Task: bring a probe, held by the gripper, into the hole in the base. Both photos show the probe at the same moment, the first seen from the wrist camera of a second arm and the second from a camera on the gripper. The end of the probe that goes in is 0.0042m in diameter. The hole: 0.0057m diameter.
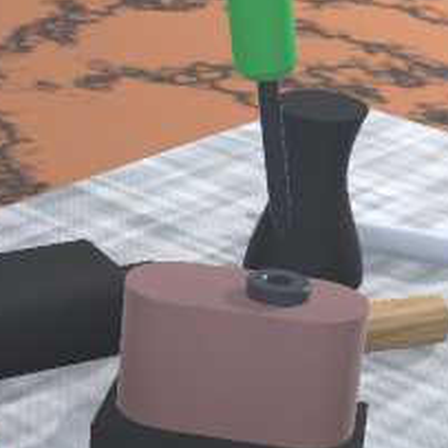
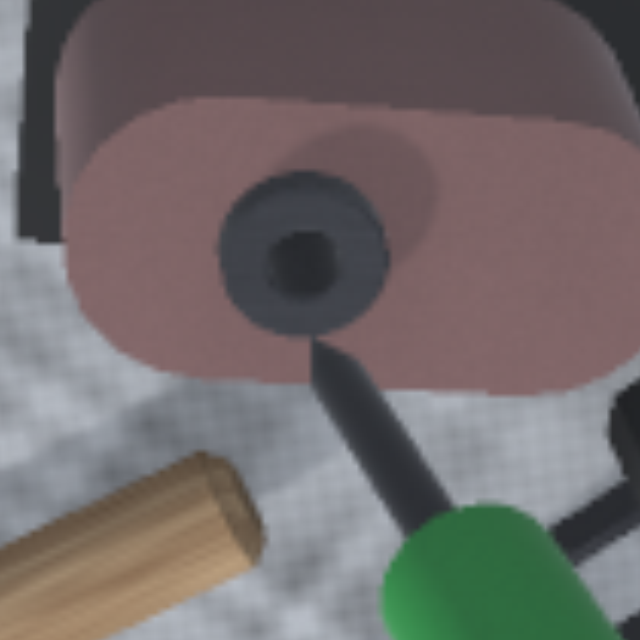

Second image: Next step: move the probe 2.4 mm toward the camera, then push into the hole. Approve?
Not yet. Swing the probe's rear end 11° left, pivoting on its tip. Then make that move, and slide it straight in.
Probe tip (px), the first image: (283, 240)
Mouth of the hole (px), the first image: (278, 279)
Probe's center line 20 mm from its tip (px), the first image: (273, 144)
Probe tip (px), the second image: (314, 340)
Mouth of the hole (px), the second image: (305, 266)
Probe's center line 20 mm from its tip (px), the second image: (396, 469)
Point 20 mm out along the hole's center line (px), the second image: (332, 394)
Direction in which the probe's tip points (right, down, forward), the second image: [-0.35, -0.49, 0.80]
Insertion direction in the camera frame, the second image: [-0.17, -0.52, 0.84]
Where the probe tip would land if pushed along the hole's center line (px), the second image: (304, 295)
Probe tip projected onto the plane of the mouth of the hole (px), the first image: (279, 275)
